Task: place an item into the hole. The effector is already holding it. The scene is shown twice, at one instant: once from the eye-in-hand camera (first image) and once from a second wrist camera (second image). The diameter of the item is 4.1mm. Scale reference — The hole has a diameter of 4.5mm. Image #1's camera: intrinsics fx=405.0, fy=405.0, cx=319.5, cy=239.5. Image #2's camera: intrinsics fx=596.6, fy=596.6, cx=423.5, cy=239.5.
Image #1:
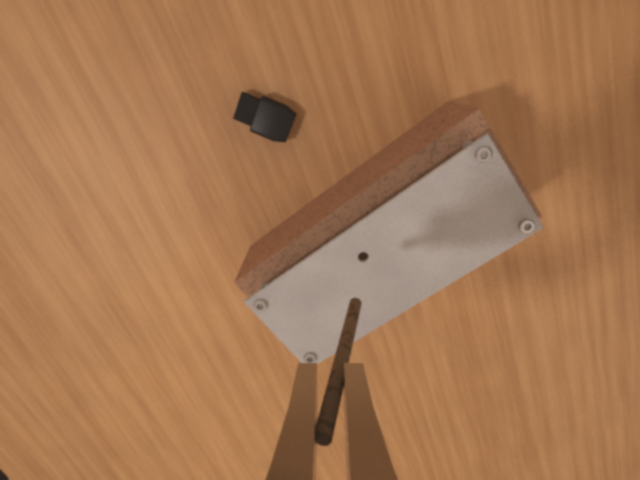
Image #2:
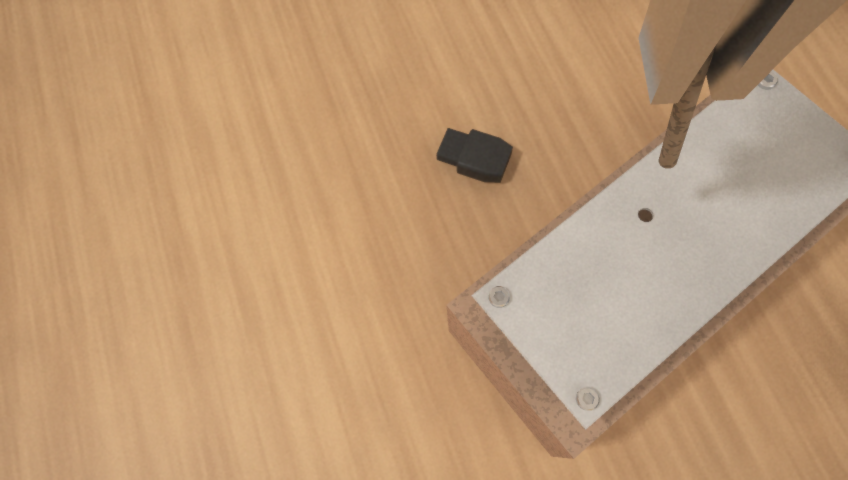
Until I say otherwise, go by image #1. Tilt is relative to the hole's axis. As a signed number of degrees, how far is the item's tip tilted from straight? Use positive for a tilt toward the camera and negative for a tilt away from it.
-2.1°
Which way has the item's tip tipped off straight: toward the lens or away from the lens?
Away from the lens, by 2.1°.
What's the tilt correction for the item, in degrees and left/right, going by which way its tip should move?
10.6° left
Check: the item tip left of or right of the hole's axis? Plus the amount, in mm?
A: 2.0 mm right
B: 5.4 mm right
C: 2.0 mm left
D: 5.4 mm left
D
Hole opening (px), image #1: x=363, y=257
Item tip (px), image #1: x=355, y=303
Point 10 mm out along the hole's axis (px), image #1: x=365, y=267
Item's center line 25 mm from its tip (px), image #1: x=344, y=348
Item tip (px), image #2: x=667, y=160
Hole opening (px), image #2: x=646, y=214
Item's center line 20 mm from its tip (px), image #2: x=680, y=118
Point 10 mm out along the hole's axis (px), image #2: x=656, y=201
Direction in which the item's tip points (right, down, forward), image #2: [0.24, 0.32, 0.92]
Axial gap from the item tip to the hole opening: 36.0 mm
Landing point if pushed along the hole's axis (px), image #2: x=627, y=216
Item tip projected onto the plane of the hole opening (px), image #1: x=350, y=257
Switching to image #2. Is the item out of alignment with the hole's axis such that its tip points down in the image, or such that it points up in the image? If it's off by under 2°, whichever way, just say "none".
none
